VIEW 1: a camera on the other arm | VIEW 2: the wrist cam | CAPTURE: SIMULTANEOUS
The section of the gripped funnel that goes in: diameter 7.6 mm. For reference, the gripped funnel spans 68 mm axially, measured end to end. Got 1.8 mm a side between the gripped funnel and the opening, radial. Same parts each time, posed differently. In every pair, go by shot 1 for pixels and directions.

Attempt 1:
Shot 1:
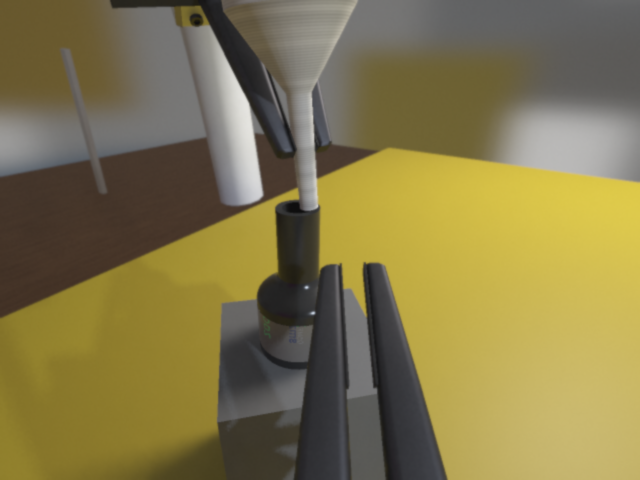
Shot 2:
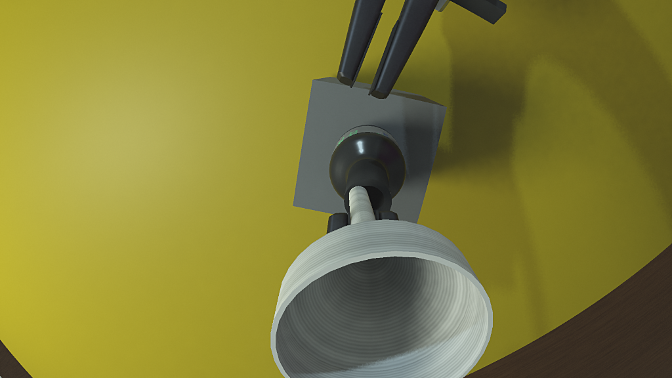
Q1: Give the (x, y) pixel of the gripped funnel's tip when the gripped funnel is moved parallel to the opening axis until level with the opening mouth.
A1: (309, 208)

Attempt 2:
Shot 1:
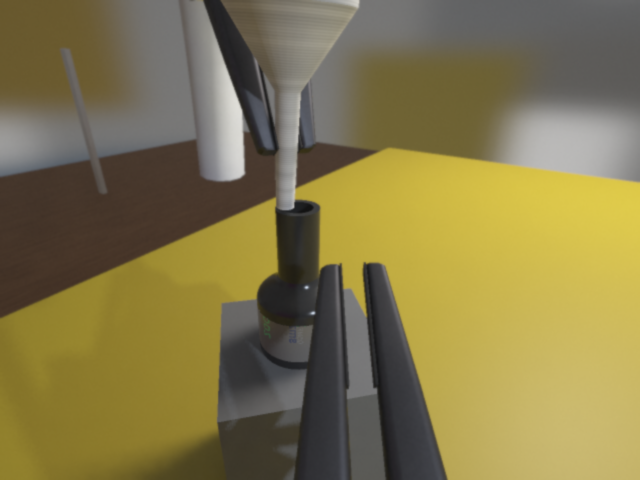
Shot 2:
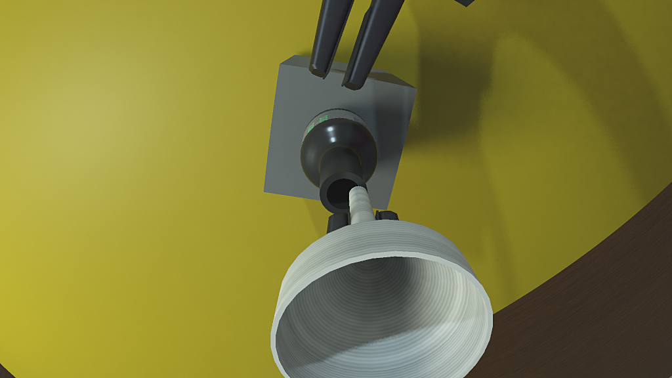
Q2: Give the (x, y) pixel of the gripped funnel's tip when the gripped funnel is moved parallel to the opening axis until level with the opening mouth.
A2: (285, 209)

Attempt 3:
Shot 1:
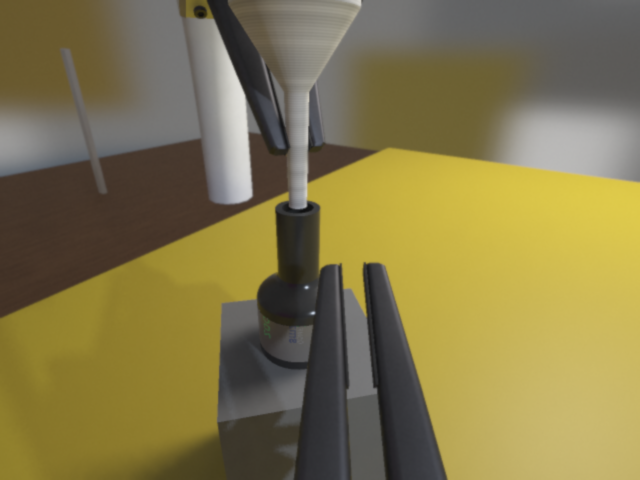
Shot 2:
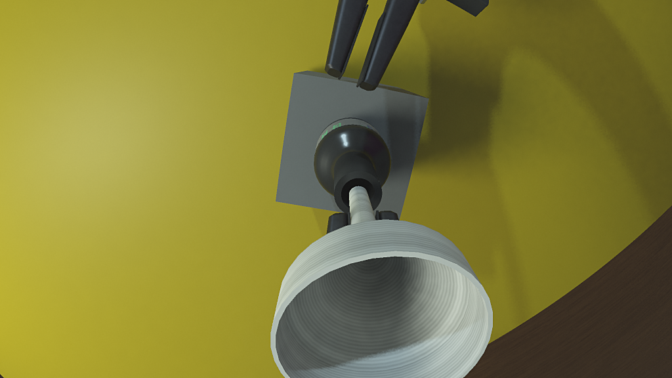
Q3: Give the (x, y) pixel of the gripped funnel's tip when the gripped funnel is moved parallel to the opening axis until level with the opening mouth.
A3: (297, 207)
